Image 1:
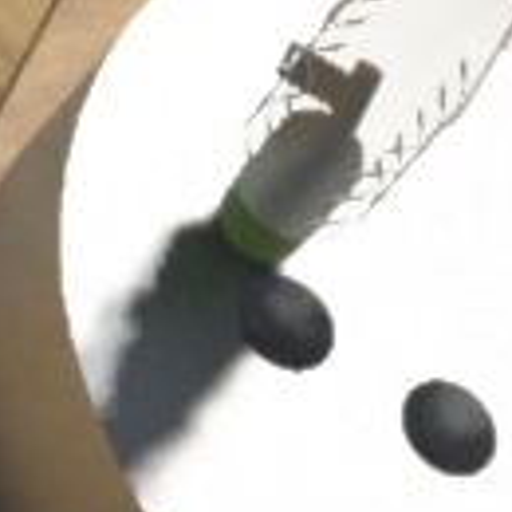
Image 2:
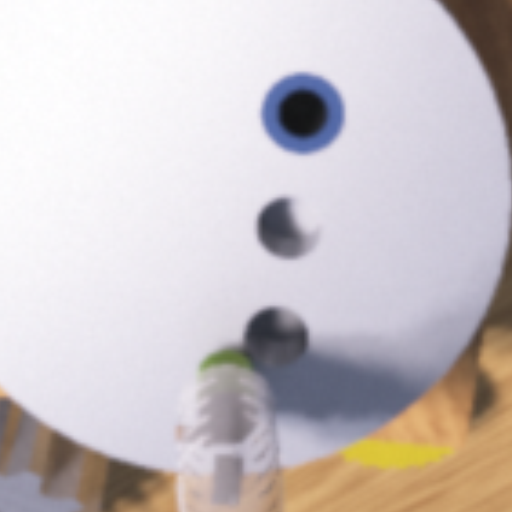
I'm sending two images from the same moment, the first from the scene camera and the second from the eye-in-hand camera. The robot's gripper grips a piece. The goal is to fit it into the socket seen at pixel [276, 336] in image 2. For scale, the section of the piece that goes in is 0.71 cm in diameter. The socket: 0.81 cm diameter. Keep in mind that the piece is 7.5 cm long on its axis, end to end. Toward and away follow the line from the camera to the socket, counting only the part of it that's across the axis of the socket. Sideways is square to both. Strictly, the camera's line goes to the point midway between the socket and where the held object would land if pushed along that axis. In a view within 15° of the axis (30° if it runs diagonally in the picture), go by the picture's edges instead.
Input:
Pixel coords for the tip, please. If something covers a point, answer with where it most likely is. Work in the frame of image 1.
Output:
[263, 218]

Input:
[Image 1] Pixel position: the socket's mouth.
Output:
[286, 323]

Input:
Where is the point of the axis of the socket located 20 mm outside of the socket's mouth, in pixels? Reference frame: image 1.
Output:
[410, 197]

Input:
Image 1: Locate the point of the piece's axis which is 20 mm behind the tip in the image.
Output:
[362, 102]

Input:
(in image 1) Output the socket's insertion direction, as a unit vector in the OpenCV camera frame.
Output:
[-0.42, 0.39, 0.82]

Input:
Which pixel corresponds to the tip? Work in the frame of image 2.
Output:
[225, 374]

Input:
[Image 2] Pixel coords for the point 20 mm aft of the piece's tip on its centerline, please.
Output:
[229, 456]

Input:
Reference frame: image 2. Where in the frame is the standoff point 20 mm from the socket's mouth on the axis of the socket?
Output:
[268, 404]

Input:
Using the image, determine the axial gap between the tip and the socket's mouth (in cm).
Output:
0.1

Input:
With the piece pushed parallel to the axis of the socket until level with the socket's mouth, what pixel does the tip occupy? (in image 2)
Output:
[226, 369]

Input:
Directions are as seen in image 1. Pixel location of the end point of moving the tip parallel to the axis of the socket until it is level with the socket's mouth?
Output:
[254, 227]

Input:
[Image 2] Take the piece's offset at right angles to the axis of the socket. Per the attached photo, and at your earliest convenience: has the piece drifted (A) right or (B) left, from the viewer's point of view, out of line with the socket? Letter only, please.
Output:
B

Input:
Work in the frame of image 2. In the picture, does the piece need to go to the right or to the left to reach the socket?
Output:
It needs to go to the right.

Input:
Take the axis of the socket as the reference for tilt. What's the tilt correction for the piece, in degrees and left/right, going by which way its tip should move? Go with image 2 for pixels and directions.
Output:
6° right

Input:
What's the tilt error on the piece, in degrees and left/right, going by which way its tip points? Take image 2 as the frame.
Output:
6° left

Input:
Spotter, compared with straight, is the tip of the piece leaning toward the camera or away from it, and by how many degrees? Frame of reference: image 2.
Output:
Toward the camera, 3°

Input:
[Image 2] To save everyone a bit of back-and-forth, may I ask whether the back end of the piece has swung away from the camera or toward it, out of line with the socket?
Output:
Away

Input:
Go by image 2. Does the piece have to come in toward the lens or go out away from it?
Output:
in

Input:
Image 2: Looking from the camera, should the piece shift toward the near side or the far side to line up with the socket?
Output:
Near side

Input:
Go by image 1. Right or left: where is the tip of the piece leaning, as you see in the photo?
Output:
right

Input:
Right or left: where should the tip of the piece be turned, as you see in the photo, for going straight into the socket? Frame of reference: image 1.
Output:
left
